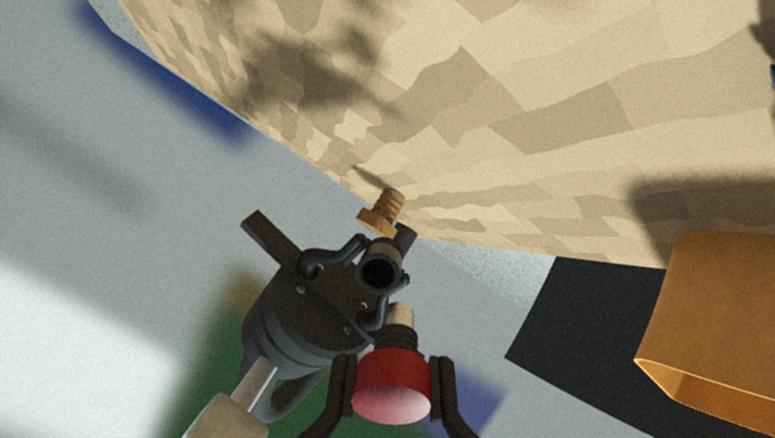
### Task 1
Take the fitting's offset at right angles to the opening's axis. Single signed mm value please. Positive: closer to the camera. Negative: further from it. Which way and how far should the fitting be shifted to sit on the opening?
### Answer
5.7

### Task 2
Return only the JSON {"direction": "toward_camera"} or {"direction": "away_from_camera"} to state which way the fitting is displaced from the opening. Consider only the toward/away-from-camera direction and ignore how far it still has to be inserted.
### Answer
{"direction": "away_from_camera"}

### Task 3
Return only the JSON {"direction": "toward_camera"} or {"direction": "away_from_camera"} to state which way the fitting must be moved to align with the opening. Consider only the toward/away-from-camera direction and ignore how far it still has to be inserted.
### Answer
{"direction": "toward_camera"}

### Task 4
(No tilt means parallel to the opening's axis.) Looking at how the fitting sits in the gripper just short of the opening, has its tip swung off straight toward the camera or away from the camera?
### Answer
Its tip has swung 12.9° toward the camera.

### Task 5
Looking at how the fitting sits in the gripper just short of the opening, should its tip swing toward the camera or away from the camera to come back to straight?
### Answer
Its tip should swing 12.9° away from the camera.

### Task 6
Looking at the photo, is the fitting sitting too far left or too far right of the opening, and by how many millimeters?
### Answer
Too far right, 11.0 mm

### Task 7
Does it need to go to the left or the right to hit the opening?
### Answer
left

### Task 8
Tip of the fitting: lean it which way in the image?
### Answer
Right

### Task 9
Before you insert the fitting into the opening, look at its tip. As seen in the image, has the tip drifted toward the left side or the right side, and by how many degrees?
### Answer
The left side, 3.3 degrees

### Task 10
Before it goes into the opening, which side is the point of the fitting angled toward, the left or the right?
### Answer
It's angled toward the left.
